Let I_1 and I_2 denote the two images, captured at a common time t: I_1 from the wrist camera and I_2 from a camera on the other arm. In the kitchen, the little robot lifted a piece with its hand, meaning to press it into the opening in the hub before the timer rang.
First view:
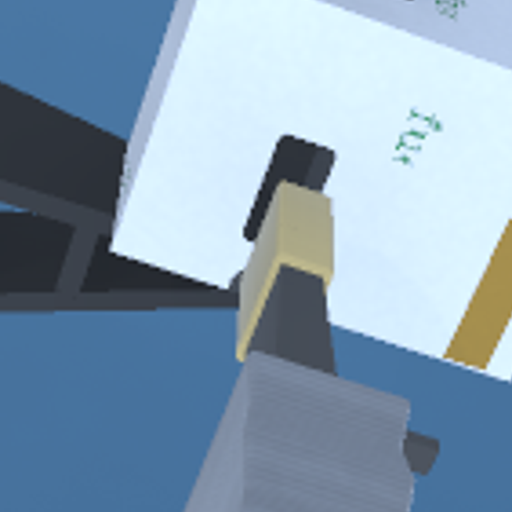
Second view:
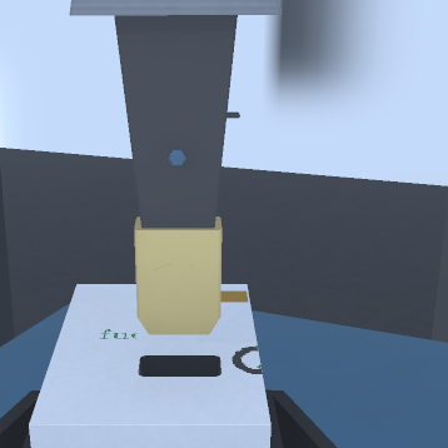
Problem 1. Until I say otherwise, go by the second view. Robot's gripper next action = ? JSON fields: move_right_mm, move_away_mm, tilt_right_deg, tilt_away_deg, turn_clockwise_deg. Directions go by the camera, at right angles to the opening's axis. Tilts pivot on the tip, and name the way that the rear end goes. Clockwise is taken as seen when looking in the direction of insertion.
{"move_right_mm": 0.0, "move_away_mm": 0.1, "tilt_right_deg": 0, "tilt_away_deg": 0, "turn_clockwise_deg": 0}

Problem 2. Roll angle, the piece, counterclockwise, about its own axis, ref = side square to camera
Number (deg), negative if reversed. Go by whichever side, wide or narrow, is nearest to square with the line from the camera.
-1

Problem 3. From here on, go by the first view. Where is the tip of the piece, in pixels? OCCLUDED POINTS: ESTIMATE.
(286, 226)

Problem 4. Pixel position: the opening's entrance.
(288, 195)

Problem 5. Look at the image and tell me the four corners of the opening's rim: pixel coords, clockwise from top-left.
(281, 131), (339, 151), (295, 256), (239, 238)

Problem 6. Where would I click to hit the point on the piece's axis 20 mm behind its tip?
(282, 387)

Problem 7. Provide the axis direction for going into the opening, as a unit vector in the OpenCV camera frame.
[0.01, -0.64, 0.76]

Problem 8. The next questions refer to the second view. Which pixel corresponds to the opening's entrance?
(180, 365)

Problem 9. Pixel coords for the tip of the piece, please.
(179, 328)

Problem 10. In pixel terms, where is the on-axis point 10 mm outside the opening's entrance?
(179, 280)

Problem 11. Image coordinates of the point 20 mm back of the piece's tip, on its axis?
(177, 139)

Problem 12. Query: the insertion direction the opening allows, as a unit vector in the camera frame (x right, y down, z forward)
[0.00, 0.92, 0.39]

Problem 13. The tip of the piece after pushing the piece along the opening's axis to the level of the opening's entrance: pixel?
(179, 366)

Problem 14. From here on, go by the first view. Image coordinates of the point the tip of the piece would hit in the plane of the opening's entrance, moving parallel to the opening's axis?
(287, 194)
